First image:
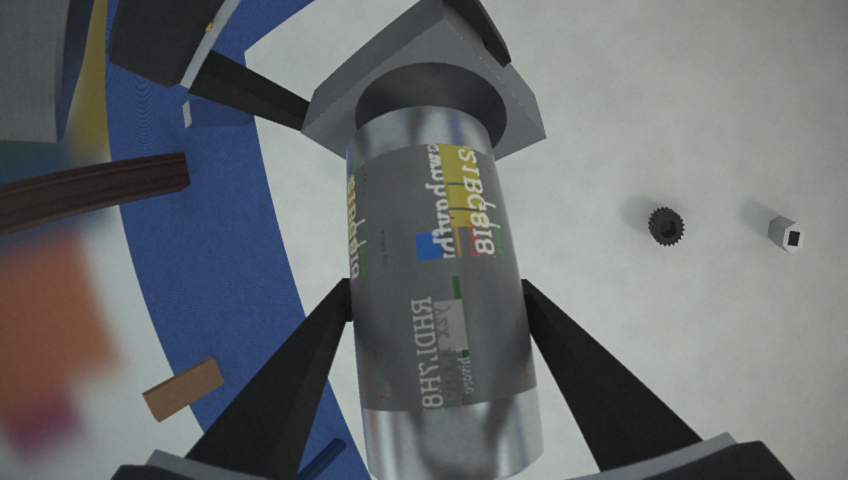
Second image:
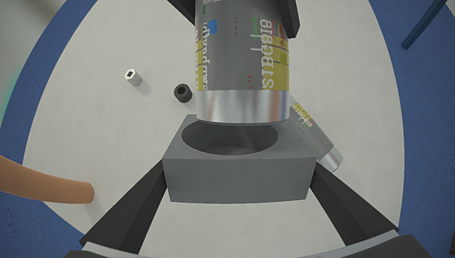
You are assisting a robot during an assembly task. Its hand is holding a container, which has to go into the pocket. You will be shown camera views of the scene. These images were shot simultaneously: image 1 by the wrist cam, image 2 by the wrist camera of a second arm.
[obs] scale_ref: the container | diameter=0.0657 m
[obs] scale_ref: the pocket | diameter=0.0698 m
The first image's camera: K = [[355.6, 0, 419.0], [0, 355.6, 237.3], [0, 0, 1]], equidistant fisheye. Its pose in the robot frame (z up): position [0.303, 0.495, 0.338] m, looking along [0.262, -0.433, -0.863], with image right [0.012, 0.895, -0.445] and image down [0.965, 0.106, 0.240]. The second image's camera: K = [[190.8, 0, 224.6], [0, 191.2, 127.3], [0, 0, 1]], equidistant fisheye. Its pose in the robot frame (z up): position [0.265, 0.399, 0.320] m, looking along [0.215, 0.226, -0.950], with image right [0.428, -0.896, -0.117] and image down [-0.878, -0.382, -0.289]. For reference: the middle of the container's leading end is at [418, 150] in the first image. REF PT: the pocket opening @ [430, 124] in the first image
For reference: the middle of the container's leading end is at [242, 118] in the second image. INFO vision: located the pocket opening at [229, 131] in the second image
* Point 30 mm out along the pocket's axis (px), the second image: [230, 90]
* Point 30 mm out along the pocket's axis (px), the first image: [430, 175]

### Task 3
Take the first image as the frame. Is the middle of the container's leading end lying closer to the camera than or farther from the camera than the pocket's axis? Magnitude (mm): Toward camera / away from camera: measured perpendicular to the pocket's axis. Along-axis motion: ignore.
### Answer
7.5 mm farther

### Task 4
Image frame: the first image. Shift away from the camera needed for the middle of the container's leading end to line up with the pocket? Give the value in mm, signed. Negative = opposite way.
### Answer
-7.5

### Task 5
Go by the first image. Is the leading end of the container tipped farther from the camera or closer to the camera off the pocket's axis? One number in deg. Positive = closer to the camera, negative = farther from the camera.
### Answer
7

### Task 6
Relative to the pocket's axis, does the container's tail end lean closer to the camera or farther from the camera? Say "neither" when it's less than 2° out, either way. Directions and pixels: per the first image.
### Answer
Farther
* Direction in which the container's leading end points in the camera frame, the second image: [0.02, 0.98, 0.19]
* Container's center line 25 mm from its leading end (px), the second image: [242, 82]
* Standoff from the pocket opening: 9.4 mm
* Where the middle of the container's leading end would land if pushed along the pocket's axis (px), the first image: [418, 135]
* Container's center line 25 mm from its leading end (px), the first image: [424, 198]

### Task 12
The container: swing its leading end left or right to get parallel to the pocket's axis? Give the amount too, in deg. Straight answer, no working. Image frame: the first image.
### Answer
8° right
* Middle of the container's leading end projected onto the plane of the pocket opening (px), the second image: [242, 130]

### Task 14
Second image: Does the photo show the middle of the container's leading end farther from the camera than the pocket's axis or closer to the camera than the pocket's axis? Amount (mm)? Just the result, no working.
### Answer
2.4 mm farther
